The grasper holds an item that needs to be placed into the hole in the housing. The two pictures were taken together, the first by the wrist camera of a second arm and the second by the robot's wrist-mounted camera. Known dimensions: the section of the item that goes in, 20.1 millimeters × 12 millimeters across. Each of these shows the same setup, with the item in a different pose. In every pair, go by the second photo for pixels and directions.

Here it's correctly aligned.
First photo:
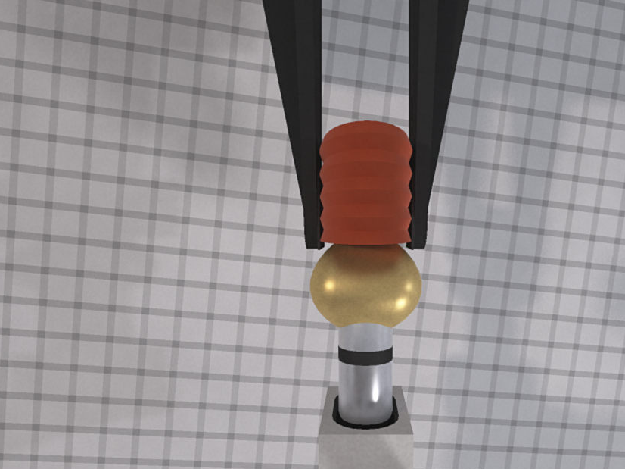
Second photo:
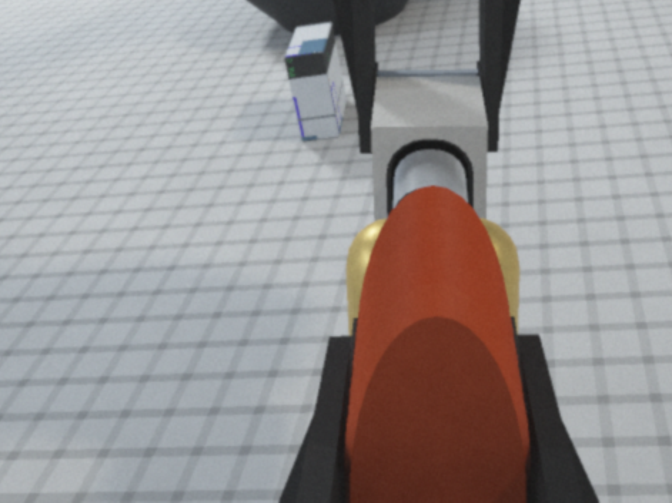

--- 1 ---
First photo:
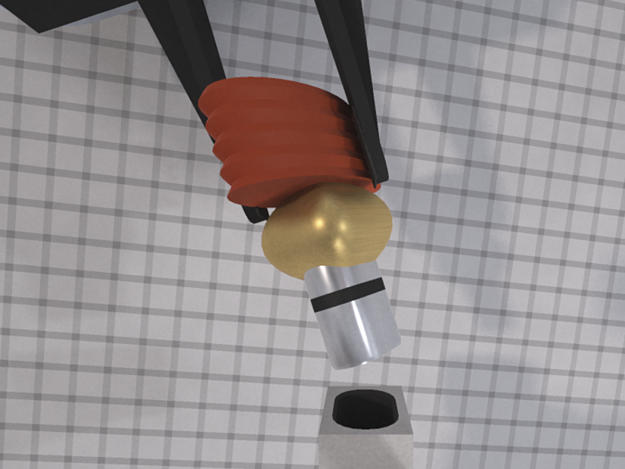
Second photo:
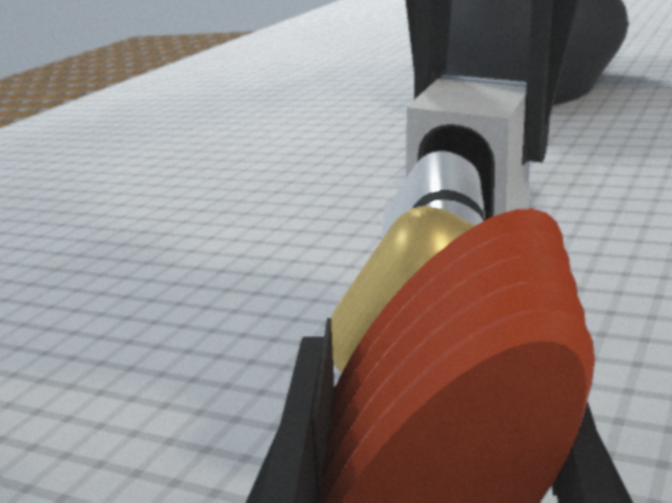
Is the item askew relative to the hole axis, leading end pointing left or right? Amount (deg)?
Left, 17.7°
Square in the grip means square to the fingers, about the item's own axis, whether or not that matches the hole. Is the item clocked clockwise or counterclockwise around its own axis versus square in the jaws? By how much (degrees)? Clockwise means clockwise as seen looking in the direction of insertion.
Clockwise, 31.8°
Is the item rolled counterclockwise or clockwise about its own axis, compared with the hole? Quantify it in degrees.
Clockwise, 31.8°
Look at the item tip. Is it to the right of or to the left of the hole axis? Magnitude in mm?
Left, 0.8 mm
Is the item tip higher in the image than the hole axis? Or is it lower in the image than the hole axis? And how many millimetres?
Higher, 2.1 mm
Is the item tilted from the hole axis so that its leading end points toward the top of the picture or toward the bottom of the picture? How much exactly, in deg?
Up, 7.9°

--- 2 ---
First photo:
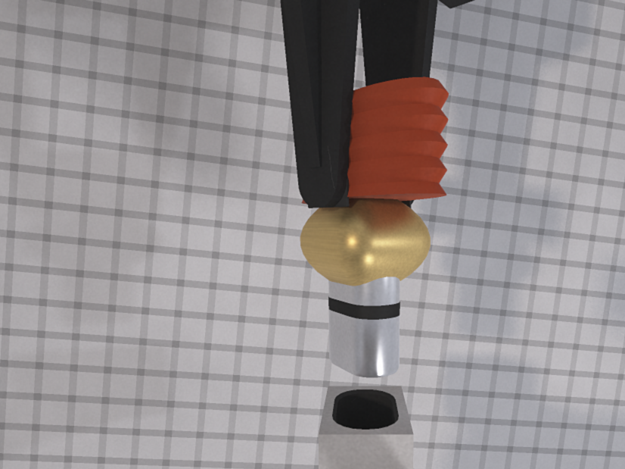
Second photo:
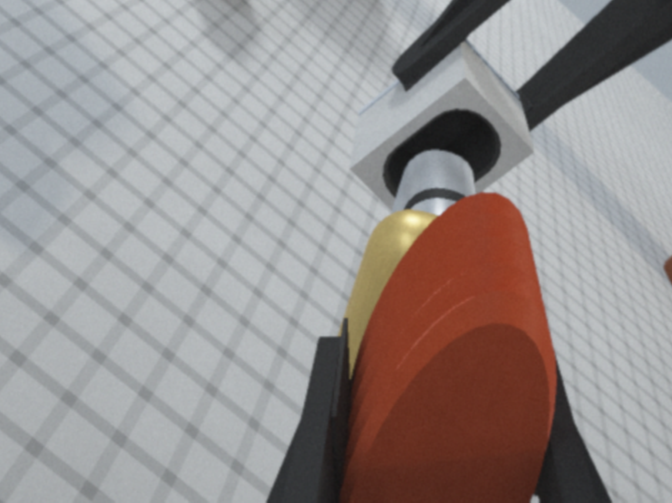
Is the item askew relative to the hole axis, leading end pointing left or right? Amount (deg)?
0.0°
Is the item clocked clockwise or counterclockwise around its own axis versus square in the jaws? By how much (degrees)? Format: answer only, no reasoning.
Clockwise, 17.2°
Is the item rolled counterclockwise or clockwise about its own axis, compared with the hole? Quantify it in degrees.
Counterclockwise, 32.5°
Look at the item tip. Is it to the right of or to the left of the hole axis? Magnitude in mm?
Left, 2.2 mm
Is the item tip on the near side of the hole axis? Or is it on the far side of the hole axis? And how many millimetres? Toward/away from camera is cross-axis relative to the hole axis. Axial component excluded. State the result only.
Far side, 2.4 mm
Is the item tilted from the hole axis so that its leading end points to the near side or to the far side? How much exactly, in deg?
0.0°

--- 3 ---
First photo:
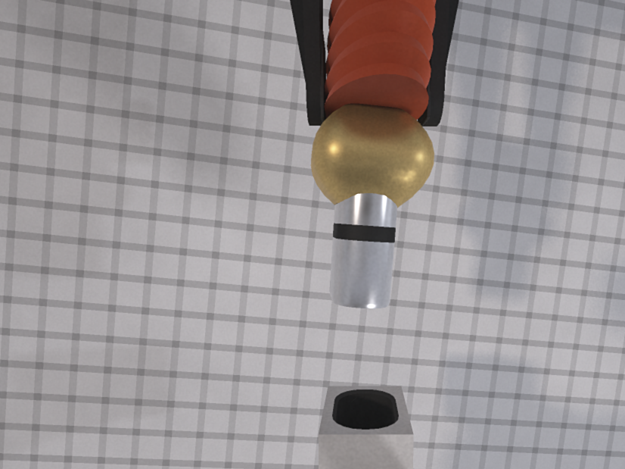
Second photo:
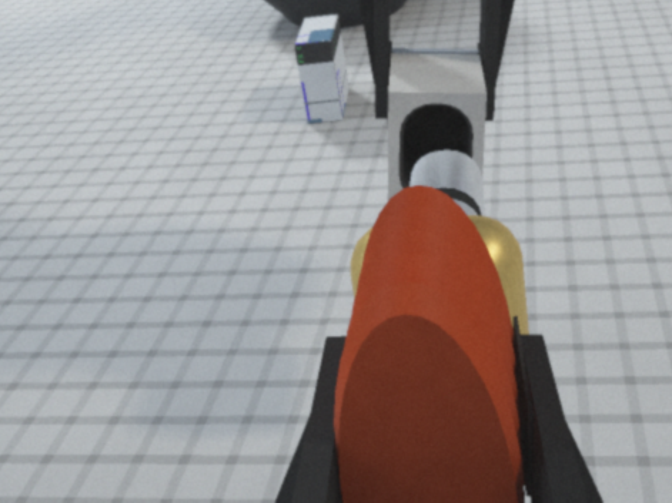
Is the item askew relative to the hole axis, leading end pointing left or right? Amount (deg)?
Right, 4.0°
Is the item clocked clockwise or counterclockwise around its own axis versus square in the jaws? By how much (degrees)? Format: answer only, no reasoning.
Counterclockwise, 5.4°
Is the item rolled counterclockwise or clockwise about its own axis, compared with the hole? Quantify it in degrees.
Counterclockwise, 7.2°
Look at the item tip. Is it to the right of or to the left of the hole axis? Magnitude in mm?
Right, 2.0 mm
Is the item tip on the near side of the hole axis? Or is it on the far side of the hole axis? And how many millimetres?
Near side, 5.3 mm

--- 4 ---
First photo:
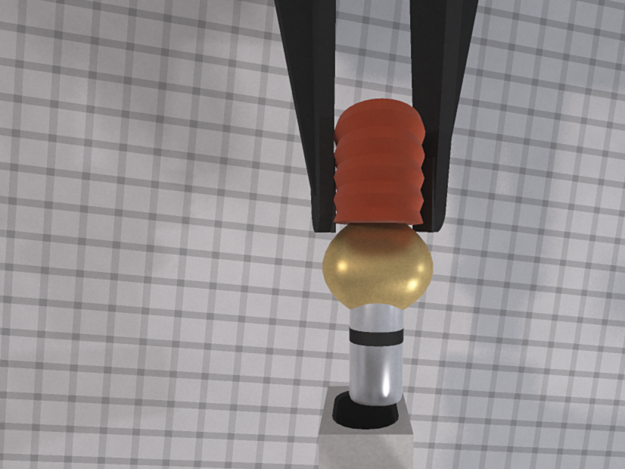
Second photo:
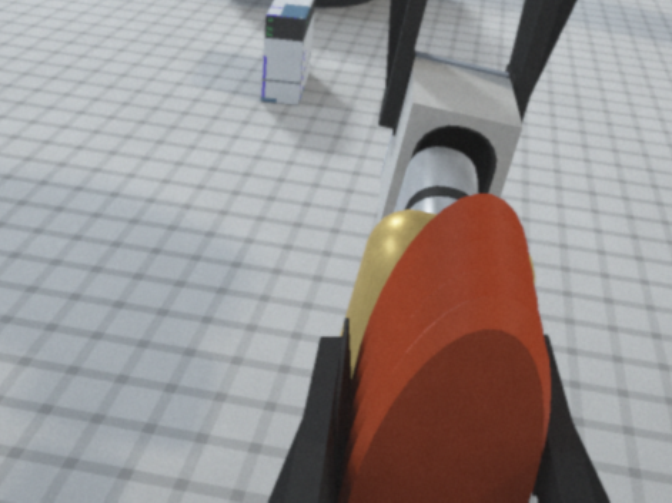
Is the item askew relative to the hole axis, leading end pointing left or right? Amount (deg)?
Right, 0.9°
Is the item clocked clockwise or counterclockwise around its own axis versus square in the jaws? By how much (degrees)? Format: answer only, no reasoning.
Clockwise, 15.5°
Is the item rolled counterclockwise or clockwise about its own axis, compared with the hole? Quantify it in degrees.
Clockwise, 0.6°
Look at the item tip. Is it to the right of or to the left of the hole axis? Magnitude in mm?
Left, 2.4 mm
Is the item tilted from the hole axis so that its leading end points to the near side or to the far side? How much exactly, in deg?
Near side, 0.9°

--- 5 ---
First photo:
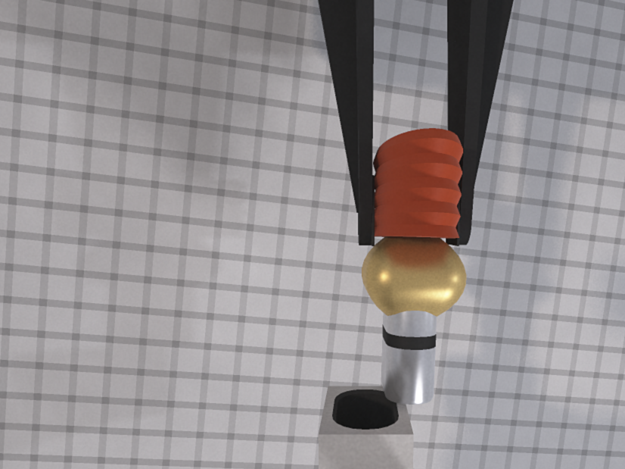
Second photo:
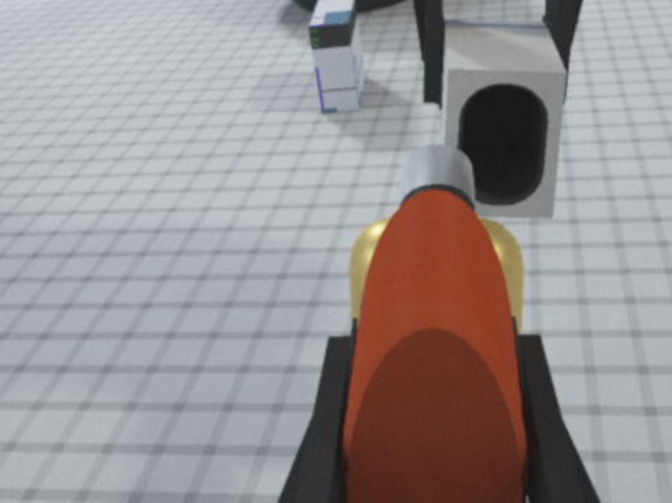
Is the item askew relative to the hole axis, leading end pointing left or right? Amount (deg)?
Right, 1.8°
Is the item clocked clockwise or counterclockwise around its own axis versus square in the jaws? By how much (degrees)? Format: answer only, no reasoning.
0.0°
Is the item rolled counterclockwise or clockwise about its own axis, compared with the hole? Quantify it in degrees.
Counterclockwise, 2.7°
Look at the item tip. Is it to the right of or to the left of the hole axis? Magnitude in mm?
Left, 11.8 mm
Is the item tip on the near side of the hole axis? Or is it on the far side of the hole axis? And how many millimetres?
Far side, 7.4 mm
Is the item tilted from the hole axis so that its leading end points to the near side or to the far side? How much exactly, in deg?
Near side, 1.6°
